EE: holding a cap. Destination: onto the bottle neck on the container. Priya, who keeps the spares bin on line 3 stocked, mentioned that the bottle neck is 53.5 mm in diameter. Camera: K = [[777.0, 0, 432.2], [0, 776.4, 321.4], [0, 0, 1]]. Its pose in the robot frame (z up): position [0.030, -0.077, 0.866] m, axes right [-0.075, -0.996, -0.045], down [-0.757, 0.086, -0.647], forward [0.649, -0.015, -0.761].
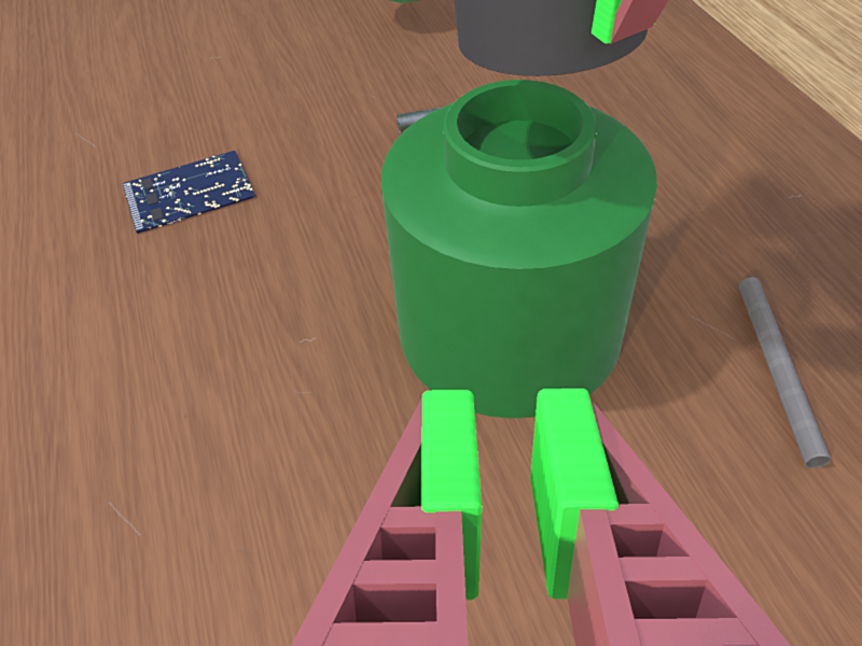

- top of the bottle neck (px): [519, 120]
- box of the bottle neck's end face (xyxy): [446, 79, 593, 167]
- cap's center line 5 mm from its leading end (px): [550, 18]
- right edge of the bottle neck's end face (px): [593, 123]
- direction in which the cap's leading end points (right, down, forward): [0.12, 0.73, 0.67]
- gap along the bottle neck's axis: 31.2 mm
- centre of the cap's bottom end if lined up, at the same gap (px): [523, 37]

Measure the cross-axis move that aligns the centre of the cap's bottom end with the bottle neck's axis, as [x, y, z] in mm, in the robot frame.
[-1.2, 9.0, 0.0]

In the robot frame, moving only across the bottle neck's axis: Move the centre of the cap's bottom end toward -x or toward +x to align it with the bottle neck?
-x

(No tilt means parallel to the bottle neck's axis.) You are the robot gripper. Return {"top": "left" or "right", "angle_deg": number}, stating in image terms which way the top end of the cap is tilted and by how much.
{"top": "left", "angle_deg": 5.2}

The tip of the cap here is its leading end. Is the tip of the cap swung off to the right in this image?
Yes.

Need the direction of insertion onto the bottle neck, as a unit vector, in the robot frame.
[0.00, 0.00, -1.00]

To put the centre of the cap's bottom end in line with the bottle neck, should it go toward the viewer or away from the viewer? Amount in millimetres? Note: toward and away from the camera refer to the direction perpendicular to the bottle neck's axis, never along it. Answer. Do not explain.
toward, 2.9 mm

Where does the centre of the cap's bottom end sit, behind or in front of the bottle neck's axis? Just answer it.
behind

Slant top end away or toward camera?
toward

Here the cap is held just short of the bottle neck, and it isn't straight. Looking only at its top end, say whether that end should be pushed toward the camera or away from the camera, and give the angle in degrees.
Toward the camera, 6.3°
